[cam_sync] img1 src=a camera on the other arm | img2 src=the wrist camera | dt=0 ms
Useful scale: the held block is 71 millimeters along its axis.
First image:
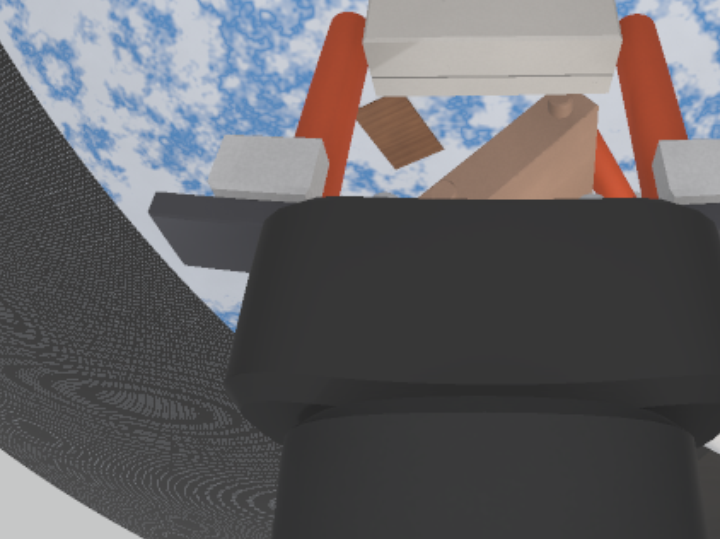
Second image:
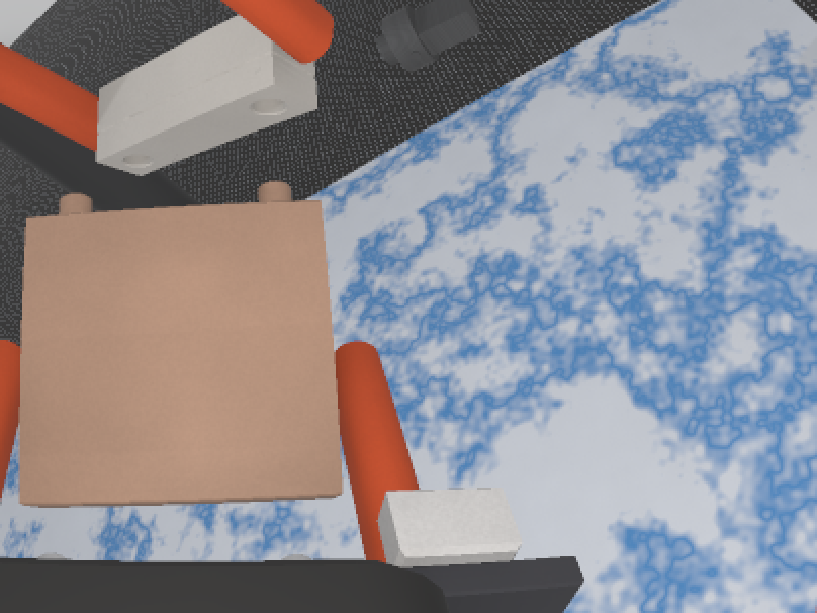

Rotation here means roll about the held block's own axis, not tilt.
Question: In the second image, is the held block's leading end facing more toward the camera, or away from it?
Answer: away
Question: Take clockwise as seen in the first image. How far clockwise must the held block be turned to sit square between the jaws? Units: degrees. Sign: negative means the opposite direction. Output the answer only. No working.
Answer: -5
